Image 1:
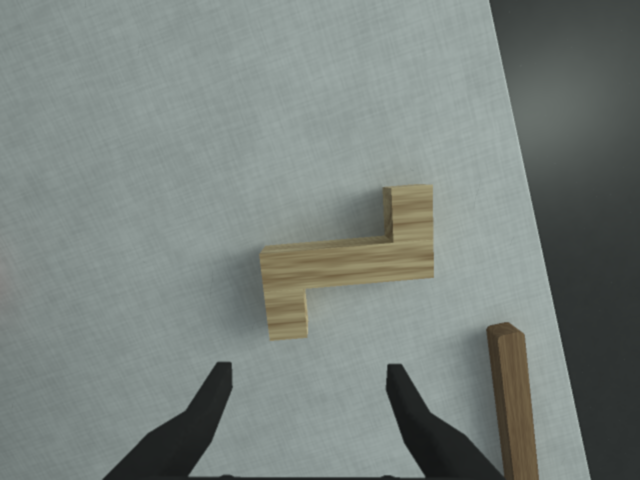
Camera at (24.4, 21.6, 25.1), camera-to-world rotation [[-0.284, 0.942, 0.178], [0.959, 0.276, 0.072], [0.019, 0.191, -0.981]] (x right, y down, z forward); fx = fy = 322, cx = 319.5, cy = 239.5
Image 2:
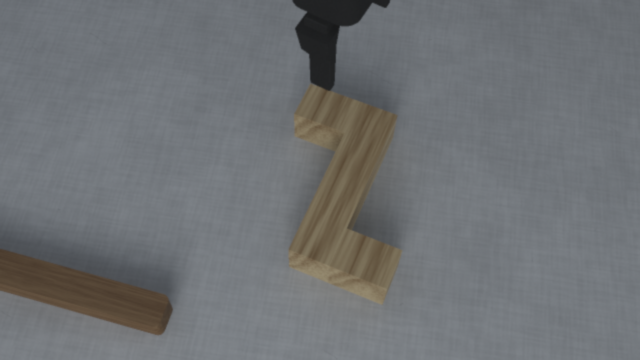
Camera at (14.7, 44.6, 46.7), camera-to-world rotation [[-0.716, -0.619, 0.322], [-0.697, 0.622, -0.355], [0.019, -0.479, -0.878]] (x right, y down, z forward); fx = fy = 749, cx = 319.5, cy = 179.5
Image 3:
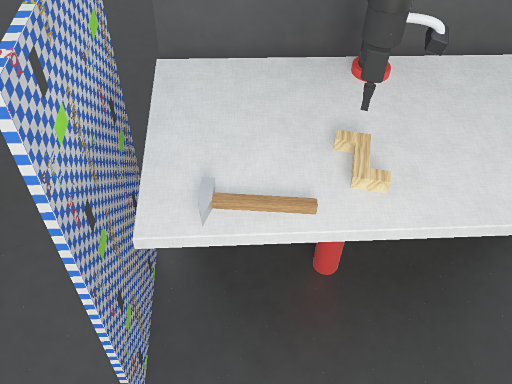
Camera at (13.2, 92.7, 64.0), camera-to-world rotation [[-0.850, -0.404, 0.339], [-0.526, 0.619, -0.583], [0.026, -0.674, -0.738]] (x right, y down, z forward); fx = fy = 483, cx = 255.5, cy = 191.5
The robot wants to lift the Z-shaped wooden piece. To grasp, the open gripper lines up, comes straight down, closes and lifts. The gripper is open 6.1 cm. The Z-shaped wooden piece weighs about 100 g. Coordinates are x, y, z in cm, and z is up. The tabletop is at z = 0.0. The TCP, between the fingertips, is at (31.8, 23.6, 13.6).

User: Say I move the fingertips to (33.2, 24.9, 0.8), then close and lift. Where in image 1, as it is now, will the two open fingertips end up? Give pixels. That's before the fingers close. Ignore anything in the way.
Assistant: (284, 297) and (360, 298)

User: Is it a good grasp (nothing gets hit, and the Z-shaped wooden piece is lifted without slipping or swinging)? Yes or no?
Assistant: No

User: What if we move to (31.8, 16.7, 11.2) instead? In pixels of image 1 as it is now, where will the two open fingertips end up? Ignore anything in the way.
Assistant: (95, 306) and (231, 308)

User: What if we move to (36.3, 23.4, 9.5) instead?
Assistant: (228, 401) and (341, 402)
